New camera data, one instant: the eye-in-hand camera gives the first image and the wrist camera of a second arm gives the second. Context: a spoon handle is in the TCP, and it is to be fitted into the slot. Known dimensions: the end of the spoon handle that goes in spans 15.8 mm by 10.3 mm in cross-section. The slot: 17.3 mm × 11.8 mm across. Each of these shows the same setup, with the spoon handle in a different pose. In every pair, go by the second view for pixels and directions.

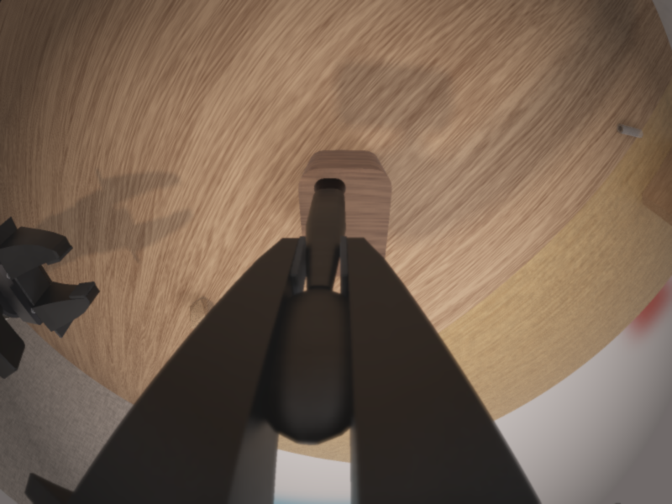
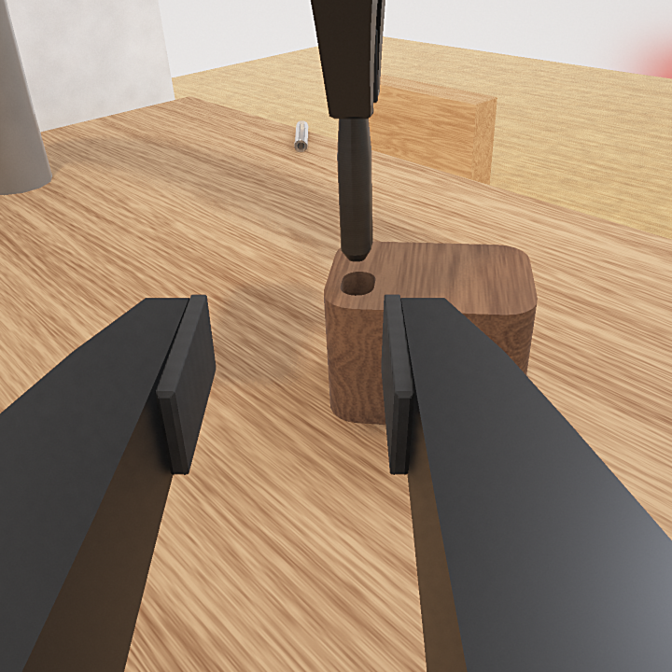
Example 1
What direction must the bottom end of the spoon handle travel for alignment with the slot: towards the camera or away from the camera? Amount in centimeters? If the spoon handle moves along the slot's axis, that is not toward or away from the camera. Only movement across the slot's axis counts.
0.00 cm
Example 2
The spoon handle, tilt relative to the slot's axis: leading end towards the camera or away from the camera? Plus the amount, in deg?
0 deg
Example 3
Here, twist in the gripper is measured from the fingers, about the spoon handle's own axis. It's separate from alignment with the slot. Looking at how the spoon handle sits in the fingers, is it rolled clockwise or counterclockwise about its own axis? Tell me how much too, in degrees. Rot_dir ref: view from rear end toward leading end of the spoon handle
0 deg
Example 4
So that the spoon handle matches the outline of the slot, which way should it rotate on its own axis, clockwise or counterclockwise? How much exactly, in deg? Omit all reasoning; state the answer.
0 deg

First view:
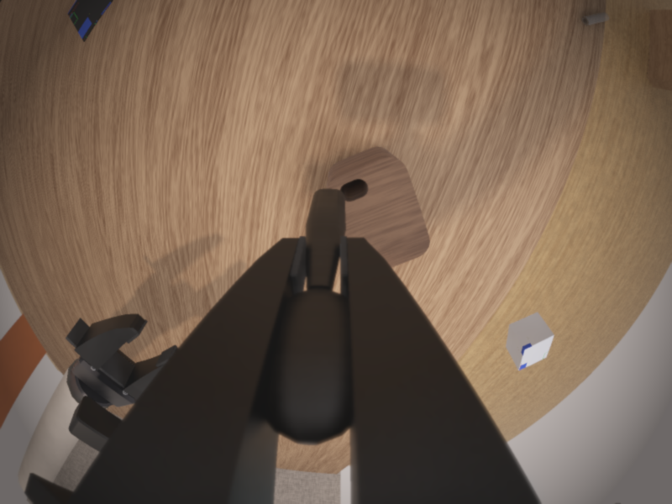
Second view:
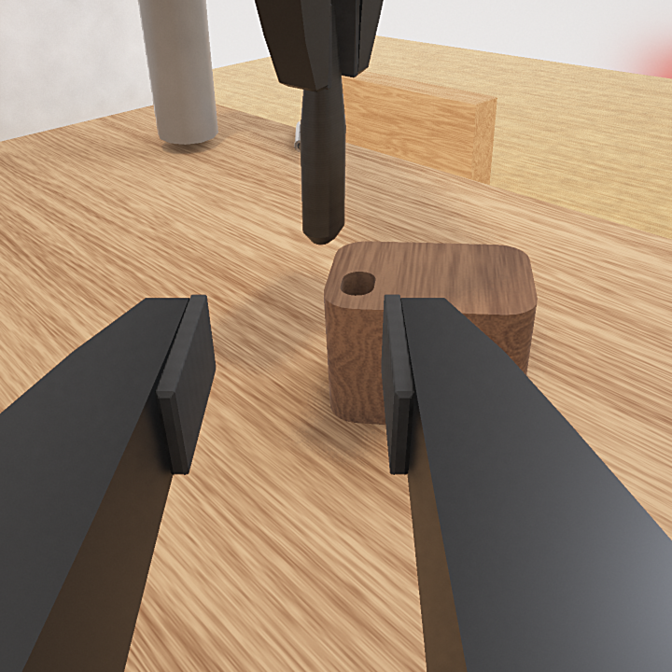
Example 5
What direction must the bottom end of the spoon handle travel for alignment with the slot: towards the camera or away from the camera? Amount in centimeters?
away, 0.95 cm
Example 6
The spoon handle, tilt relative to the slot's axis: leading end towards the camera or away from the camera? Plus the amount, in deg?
away, 2 deg
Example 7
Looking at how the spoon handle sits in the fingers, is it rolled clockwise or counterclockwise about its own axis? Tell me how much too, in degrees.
clockwise, 1 deg
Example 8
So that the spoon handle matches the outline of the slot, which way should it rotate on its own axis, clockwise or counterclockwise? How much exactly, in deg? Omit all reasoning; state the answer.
counterclockwise, 25 deg

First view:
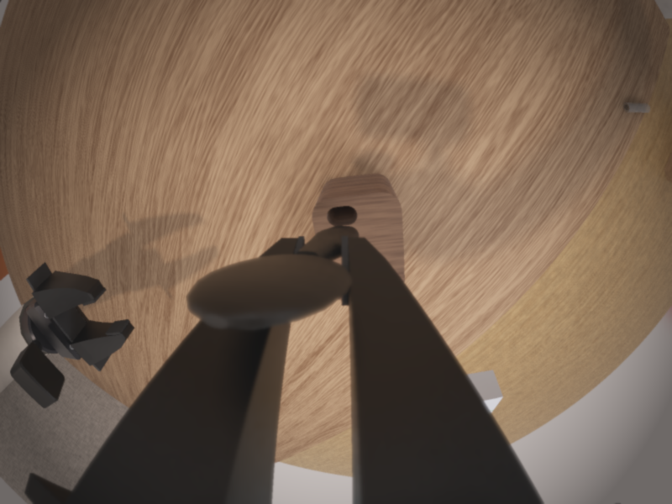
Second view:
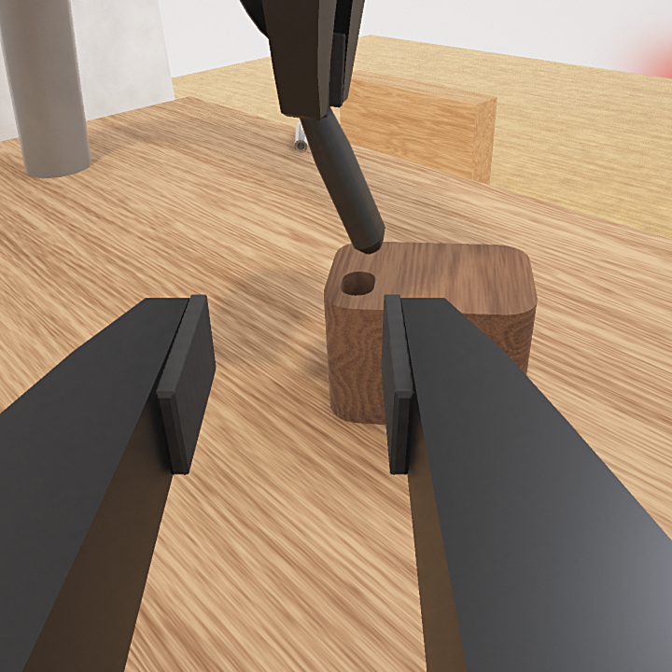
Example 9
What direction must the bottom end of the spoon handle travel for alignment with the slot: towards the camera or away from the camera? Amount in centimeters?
towards, 0.07 cm
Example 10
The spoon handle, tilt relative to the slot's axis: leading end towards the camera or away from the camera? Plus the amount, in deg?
0 deg
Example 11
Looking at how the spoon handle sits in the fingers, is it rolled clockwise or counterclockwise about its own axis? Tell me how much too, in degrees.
clockwise, 2 deg
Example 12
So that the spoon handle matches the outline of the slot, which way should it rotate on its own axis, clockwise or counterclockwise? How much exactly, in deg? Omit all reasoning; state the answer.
counterclockwise, 9 deg

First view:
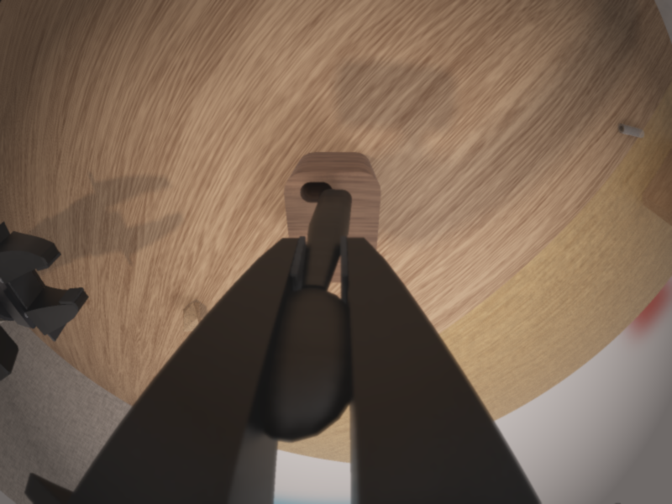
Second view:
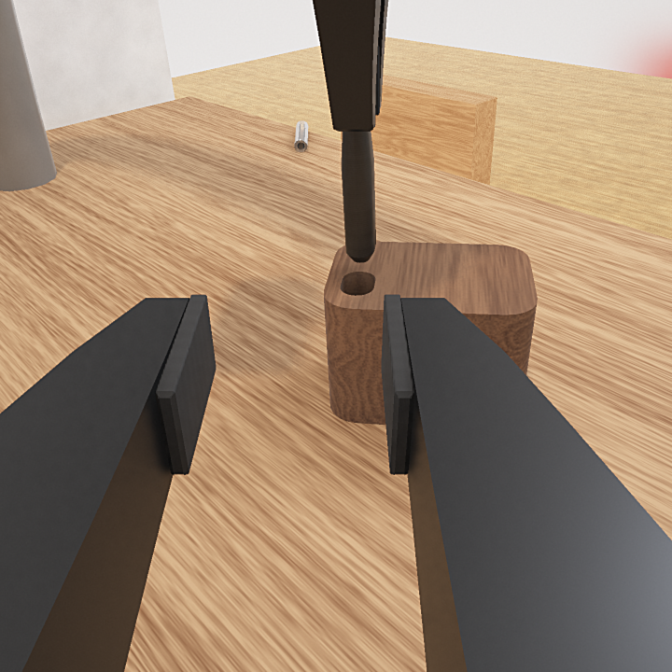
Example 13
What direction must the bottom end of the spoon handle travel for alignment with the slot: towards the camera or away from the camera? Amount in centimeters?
towards, 1.06 cm
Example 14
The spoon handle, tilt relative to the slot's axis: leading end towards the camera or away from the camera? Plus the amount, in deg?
away, 4 deg
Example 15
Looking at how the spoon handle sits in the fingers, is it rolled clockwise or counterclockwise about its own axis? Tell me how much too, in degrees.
0 deg
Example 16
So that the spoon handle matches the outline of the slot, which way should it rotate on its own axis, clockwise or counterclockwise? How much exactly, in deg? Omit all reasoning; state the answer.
0 deg
